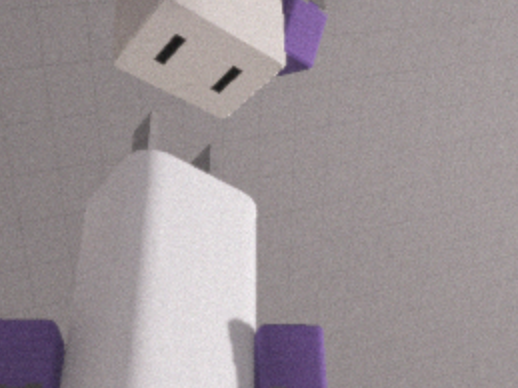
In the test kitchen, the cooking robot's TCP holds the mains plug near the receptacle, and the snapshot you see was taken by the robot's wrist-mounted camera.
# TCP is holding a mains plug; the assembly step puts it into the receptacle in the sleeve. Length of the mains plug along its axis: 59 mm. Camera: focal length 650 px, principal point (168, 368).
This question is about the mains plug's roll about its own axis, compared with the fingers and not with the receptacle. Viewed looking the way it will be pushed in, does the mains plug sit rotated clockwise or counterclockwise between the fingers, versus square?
clockwise

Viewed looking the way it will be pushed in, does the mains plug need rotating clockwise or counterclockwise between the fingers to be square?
counterclockwise

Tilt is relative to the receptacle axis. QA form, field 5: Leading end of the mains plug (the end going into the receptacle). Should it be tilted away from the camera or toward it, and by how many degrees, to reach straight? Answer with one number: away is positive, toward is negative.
-8°

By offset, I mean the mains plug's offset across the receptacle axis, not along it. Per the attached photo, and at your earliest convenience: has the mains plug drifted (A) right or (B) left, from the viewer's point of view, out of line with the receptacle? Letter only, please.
B

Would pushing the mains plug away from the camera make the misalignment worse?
Yes

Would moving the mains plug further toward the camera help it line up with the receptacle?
Yes

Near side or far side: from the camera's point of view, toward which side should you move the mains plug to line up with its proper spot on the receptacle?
Near side

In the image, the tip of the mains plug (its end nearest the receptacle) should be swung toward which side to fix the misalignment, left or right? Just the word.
left

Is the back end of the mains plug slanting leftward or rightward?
It slants leftward.

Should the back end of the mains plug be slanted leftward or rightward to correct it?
It should be slanted rightward.
